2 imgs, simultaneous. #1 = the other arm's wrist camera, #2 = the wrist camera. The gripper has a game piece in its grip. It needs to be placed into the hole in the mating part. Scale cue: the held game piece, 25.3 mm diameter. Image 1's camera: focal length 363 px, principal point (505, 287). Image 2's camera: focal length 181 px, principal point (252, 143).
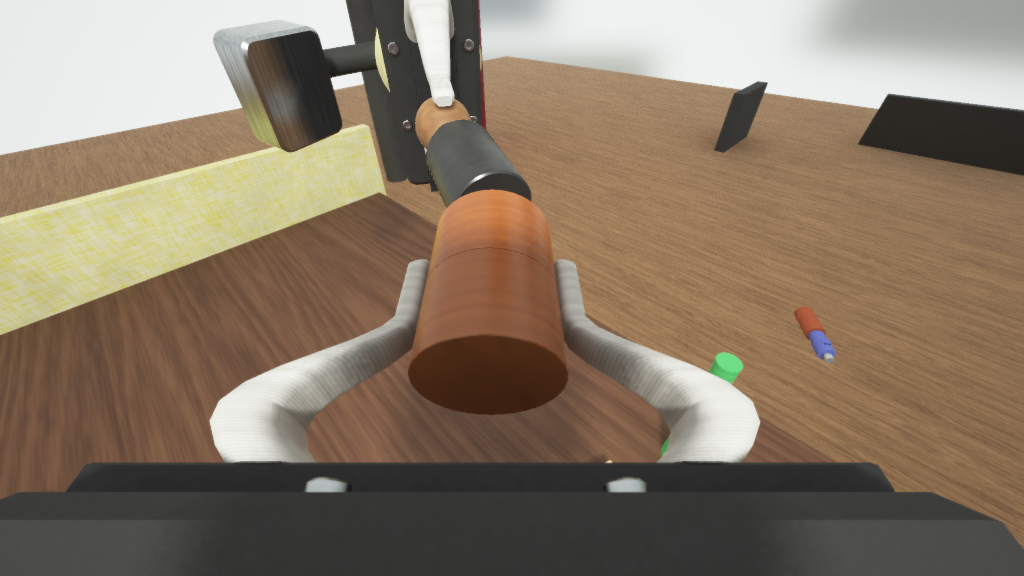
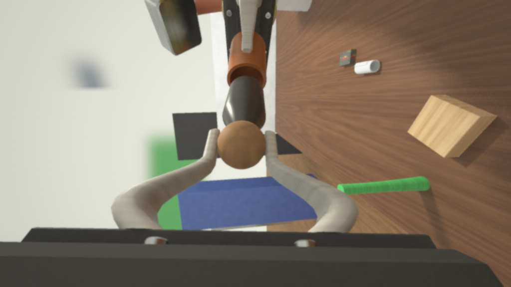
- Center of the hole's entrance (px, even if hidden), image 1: (493, 238)
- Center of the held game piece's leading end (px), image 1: (493, 210)
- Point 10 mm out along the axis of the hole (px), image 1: (494, 217)
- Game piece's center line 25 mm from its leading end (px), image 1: (469, 169)
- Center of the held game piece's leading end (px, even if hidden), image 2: (246, 92)
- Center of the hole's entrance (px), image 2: (246, 80)
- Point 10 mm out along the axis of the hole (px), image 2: (246, 90)
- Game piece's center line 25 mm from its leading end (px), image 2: (244, 109)
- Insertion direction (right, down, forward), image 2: [0.02, -0.86, 0.52]
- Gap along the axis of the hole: 13 mm
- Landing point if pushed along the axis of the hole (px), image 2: (246, 80)
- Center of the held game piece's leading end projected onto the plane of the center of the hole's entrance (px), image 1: (492, 239)
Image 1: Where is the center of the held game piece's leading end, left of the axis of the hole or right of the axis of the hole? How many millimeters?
0 mm
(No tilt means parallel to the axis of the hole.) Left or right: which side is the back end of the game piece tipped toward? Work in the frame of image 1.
Left
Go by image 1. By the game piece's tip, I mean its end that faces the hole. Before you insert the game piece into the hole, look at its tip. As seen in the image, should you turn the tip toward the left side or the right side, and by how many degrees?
The left side, 21 degrees
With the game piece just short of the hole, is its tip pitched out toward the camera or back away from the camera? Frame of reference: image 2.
Back away from the camera
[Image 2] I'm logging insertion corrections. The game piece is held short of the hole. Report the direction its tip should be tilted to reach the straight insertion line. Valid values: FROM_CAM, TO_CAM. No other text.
TO_CAM
